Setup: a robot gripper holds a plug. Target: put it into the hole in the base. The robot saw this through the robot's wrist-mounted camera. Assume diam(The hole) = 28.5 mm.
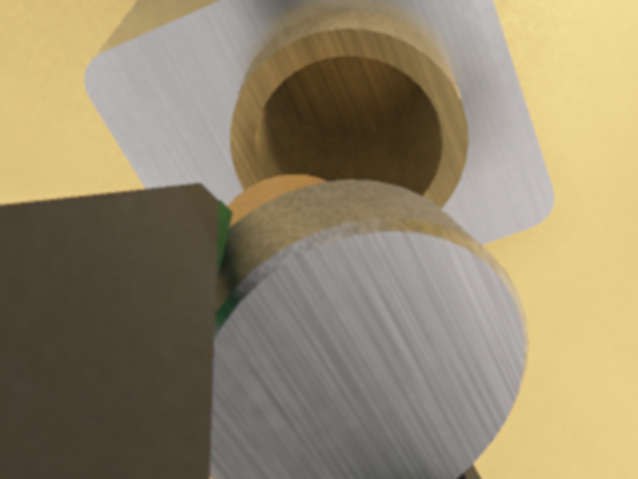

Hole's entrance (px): [349, 147]
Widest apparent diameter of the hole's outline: 187 px
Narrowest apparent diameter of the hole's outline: 172 px
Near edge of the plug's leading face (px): [289, 174]
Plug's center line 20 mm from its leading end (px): [326, 316]
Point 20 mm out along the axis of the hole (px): [348, 211]
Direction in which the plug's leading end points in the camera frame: [-0.30, -0.44, 0.85]
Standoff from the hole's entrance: 0.014 m
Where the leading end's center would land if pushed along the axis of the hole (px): [294, 207]
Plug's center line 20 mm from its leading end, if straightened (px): [279, 335]
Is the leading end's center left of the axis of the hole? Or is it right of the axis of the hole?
Left
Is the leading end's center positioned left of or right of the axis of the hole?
Left
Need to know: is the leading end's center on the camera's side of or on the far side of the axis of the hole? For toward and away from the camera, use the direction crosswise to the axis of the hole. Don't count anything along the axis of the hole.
Far side
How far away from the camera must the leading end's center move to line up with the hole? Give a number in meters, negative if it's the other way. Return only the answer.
-0.011
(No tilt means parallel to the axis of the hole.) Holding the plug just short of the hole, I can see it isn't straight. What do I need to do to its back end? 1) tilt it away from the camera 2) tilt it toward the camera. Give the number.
1
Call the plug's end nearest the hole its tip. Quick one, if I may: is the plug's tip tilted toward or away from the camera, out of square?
Away
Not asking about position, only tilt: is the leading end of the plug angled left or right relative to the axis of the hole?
Left
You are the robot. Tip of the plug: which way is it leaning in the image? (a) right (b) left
b
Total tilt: 18 degrees
